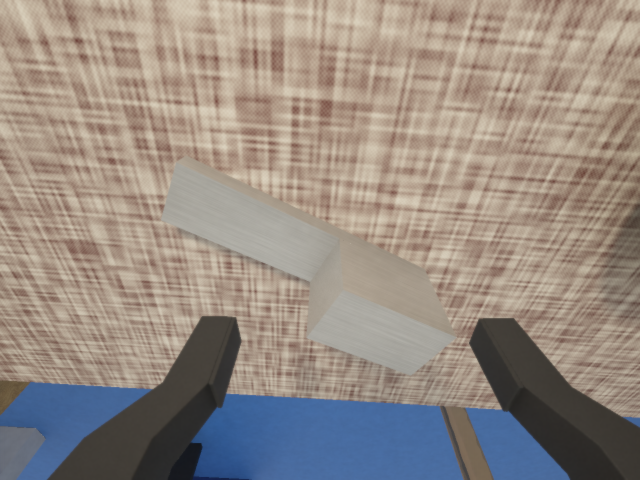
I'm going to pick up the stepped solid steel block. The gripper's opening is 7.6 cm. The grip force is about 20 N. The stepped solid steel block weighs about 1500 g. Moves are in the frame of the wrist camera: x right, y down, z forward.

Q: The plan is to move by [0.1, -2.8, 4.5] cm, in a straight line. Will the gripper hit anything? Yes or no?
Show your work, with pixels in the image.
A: Path of the gripper's tip: [355, 329] to [345, 242]
Height above the table: 9.2 cm to 4.0 cm
Nothing is in the way.
Answer: No
